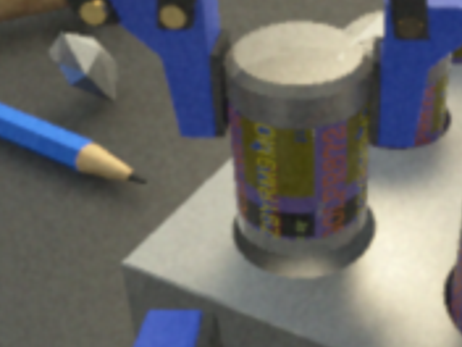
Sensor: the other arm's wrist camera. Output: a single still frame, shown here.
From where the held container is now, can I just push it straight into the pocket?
Yes. It's lined up and straight, so push it straight in.
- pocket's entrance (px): (304, 224)
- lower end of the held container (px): (302, 217)
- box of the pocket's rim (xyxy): [232, 180, 376, 277]
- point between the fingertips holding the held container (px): (300, 125)
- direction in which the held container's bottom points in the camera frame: [-0.04, 0.84, 0.54]
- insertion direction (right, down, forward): [-0.04, 0.84, 0.54]
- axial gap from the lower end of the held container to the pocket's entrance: 2.6 mm
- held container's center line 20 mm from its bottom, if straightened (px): (301, 149)
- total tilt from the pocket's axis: 0 degrees
